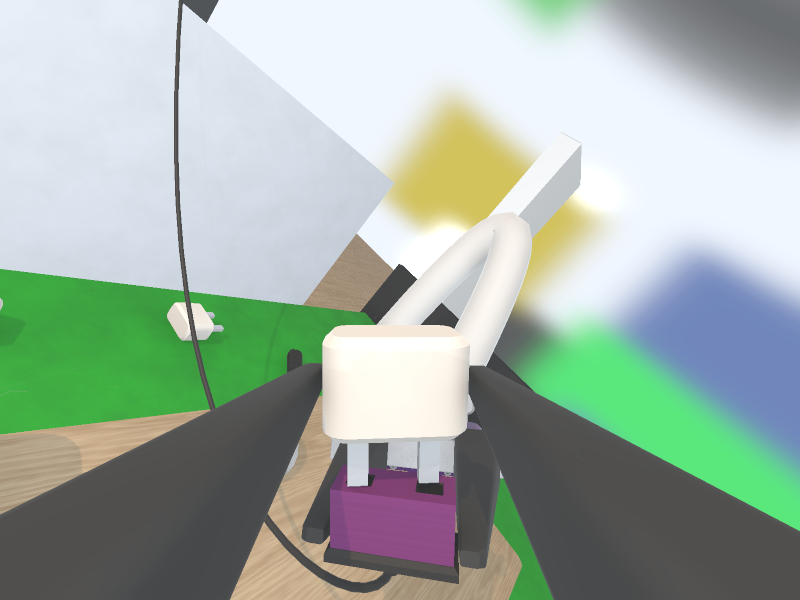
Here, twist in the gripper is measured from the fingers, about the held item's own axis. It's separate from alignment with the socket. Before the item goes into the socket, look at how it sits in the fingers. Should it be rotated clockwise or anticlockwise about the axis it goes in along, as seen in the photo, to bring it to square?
It should be rotated clockwise.
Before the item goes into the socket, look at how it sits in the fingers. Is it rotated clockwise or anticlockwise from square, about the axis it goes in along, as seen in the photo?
It's rotated anticlockwise from square.
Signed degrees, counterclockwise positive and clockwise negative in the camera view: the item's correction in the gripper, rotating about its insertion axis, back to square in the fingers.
-6.0°
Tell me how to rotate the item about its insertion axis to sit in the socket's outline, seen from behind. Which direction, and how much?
Clockwise, 15.0 degrees
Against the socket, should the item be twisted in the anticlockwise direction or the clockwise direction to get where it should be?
clockwise
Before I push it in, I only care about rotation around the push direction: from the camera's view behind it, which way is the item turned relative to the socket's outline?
Counterclockwise
